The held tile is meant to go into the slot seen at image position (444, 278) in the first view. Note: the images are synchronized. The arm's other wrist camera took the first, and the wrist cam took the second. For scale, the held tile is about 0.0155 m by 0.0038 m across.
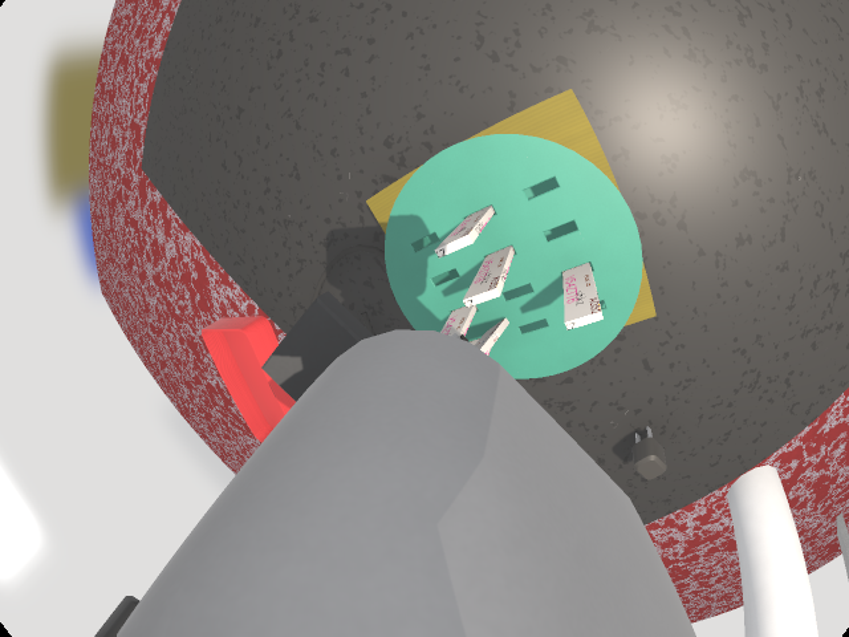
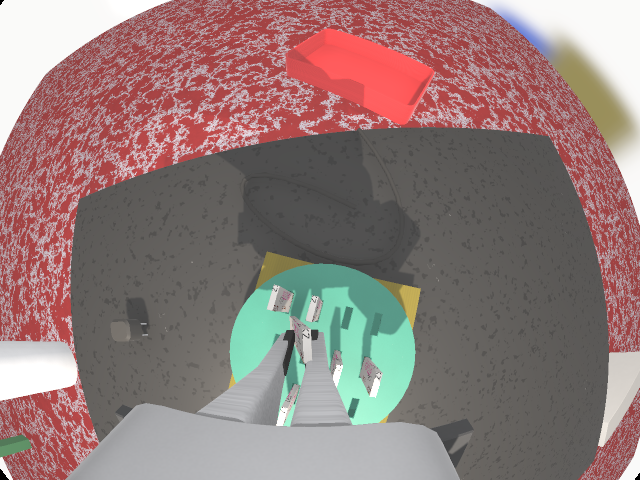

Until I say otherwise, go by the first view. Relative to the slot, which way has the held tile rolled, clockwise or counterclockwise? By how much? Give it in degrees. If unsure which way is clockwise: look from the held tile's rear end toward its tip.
17° counterclockwise

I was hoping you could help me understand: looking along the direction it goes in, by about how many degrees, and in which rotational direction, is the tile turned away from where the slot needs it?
17° counterclockwise

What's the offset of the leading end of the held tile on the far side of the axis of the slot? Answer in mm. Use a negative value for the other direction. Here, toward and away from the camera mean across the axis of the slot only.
11.9

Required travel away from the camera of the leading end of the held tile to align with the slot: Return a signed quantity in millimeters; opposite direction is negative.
-11.9

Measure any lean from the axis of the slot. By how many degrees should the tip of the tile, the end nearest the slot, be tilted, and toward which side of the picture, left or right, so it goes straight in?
11° to the left

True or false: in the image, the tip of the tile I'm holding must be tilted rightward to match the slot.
False

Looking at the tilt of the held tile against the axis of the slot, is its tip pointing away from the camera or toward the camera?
away

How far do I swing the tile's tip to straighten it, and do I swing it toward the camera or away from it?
9°, toward the camera

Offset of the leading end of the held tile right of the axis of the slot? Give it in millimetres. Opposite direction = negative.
40.4

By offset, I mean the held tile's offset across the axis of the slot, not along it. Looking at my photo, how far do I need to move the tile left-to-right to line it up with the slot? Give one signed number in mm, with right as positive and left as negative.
-40.4 mm
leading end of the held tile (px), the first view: x=497, y=327
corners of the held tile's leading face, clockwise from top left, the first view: x=486, y=331, x=505, y=317, x=509, y=322, x=490, y=336
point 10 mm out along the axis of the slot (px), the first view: x=439, y=285
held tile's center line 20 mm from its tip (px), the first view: x=488, y=339
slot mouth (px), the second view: x=347, y=317
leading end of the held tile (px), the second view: x=292, y=325
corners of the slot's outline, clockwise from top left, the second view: x=346, y=306, x=353, y=307, x=347, y=329, x=340, y=327
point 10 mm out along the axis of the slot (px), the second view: x=347, y=317
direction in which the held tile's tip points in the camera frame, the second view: [-0.19, 0.25, 0.95]
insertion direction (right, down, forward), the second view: [0.04, 0.31, 0.95]
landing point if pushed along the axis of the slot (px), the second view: x=293, y=325
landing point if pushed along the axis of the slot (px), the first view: x=498, y=323

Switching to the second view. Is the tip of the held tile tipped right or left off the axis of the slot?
left
